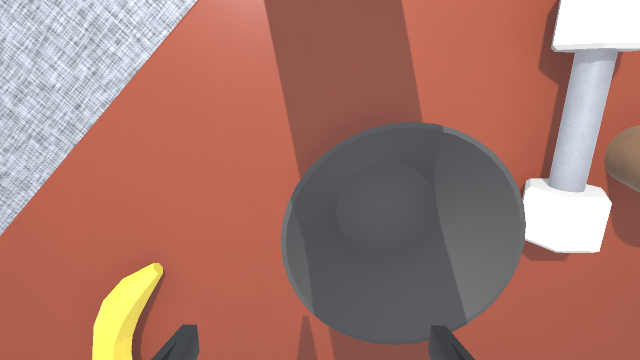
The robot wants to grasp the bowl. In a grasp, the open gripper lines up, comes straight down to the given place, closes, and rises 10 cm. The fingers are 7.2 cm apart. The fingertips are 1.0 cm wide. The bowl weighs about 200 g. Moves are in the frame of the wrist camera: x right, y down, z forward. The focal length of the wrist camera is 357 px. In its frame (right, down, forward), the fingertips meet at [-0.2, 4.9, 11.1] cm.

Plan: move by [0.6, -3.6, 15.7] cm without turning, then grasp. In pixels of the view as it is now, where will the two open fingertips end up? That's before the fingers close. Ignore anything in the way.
[277, 196] and [373, 197]

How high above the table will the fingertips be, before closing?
3.5 cm

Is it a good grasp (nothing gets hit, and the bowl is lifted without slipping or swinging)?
No
